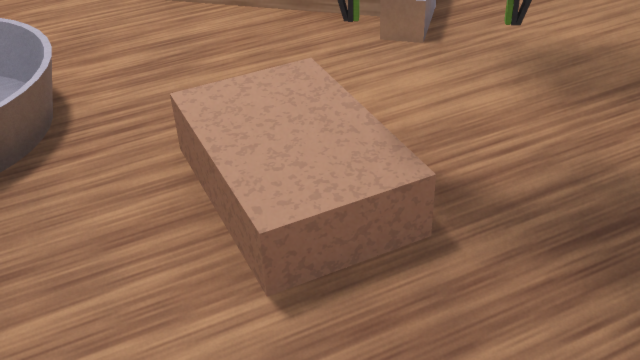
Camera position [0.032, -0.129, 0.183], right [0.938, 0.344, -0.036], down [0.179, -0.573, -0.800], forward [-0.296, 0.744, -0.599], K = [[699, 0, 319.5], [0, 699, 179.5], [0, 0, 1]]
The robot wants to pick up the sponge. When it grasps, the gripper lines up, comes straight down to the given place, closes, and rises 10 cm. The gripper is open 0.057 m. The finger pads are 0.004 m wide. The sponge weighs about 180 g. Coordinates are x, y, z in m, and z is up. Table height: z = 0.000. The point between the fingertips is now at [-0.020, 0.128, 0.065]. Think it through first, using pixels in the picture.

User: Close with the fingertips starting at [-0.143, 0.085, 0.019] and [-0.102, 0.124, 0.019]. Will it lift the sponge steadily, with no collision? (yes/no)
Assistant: Open fingertips: [127, 129] and [249, 98]
Their height above the table: 0.019 m
Way in: a finger hits the sponge at [249, 75].
Answer: no
